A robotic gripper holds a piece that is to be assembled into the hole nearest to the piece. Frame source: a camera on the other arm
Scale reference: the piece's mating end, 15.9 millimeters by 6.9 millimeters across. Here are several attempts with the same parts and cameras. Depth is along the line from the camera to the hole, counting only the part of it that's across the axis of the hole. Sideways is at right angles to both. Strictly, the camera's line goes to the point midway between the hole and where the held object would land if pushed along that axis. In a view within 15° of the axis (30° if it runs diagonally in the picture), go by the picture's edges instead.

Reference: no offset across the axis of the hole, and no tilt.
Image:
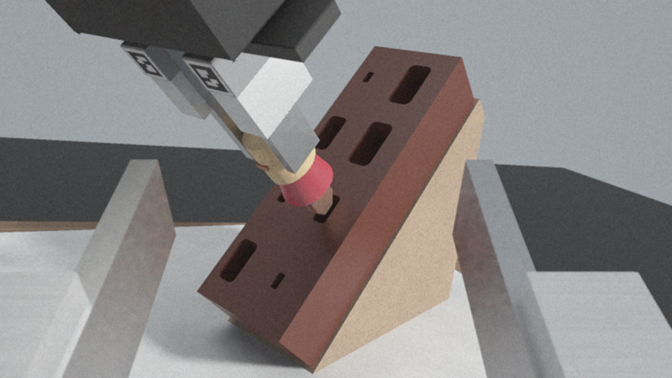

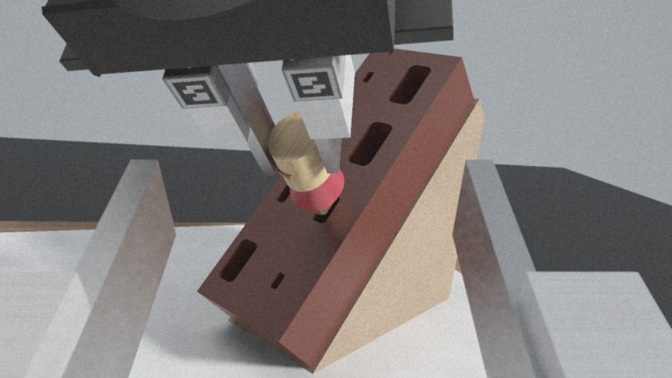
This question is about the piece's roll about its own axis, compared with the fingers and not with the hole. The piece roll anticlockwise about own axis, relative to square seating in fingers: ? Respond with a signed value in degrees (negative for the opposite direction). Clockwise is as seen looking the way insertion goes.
-28.7
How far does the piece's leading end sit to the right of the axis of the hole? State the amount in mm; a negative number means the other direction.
0
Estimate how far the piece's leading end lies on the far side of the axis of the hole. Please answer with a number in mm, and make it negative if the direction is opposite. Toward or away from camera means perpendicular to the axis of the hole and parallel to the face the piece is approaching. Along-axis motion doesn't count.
0
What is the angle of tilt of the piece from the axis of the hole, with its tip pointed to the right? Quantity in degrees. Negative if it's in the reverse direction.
-6.5
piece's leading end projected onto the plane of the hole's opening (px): (326, 208)

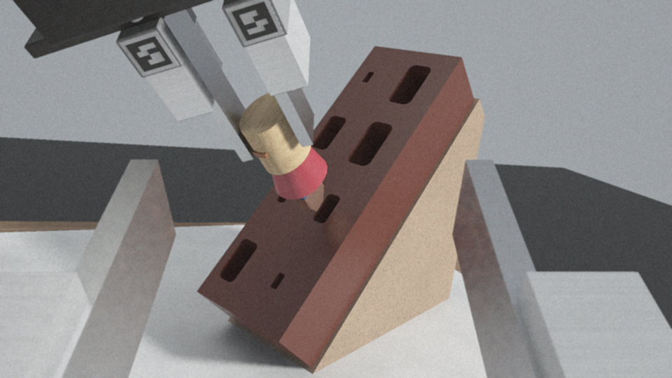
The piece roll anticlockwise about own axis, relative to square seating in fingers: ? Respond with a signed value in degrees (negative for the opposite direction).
-28.6
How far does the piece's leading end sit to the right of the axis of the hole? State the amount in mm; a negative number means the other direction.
-3
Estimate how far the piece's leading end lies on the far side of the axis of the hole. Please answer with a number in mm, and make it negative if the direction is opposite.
-2
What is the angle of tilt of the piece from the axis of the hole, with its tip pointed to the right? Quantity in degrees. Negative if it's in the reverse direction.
-5.0
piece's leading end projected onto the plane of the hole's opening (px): (323, 213)

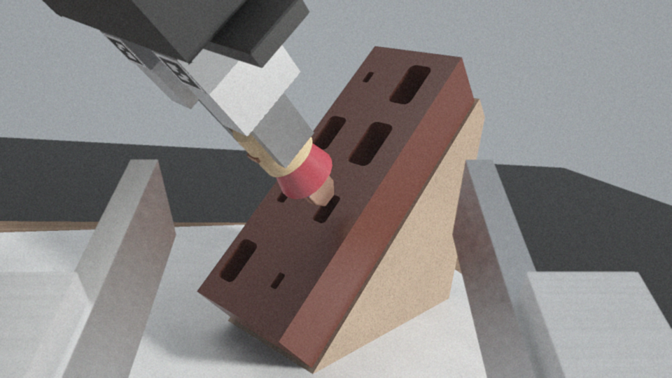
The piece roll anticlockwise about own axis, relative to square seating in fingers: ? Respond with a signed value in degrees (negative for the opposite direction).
0.0
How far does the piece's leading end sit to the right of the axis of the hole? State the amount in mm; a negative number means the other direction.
3
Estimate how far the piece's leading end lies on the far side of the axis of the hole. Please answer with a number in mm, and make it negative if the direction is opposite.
-6
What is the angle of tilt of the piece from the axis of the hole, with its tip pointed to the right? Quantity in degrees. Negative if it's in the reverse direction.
3.2
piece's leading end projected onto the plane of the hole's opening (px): (336, 211)

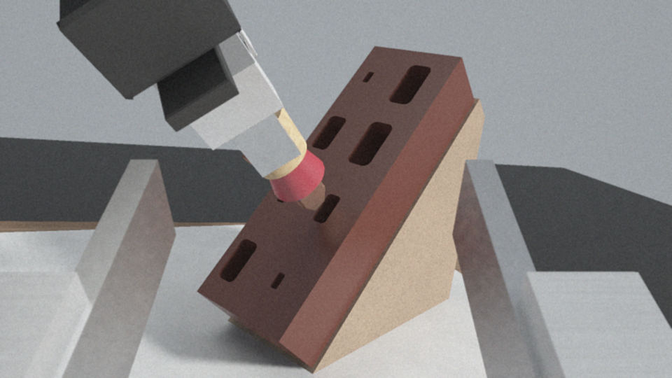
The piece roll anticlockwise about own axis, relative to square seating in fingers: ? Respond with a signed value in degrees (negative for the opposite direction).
22.6
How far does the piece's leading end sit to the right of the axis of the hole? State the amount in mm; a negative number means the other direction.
-2
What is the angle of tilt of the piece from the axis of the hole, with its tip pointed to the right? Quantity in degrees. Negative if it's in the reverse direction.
0.0
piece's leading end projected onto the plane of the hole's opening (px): (322, 209)

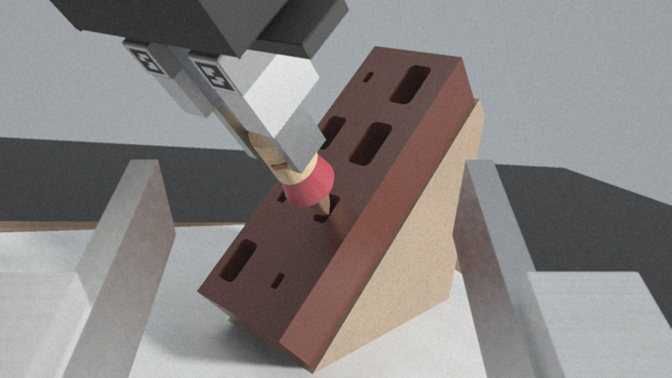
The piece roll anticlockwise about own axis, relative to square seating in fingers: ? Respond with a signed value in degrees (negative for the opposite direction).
31.1
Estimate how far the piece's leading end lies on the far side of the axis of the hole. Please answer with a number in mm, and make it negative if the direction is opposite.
-2
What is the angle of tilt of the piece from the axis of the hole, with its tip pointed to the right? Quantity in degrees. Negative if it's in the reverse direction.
-2.1
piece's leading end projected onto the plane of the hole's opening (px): (327, 210)

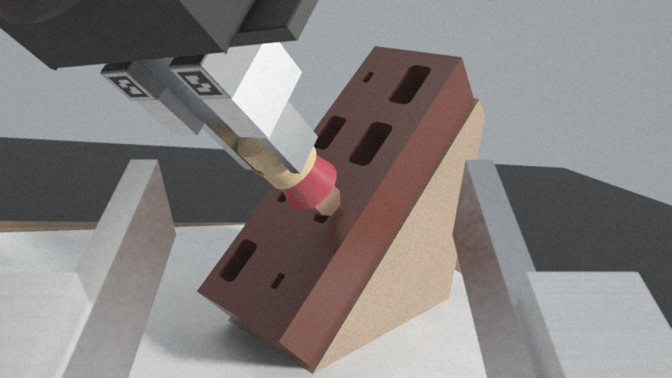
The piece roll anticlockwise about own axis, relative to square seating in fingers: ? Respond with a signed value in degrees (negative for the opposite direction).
-20.6
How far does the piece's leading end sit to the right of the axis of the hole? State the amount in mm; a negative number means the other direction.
3
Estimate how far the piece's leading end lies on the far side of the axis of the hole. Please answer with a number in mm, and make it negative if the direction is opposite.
-6
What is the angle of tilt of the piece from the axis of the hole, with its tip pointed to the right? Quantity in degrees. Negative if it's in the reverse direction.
5.4
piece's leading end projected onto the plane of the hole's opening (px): (336, 212)

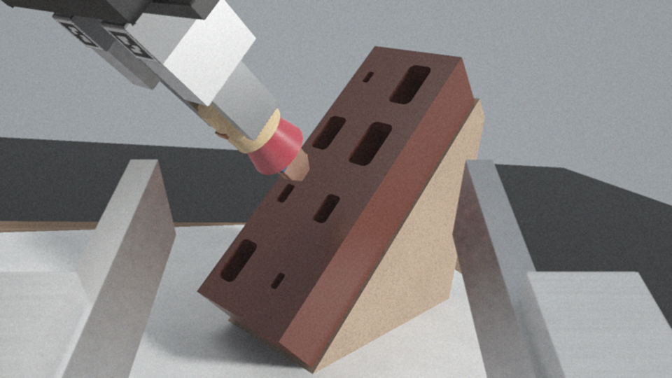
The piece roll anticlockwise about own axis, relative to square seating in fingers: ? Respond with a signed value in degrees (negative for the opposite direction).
0.0
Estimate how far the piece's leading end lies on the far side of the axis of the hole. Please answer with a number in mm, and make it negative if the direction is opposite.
6
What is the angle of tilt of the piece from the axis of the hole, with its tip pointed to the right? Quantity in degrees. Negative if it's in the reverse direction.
6.6
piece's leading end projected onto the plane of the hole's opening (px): (322, 200)
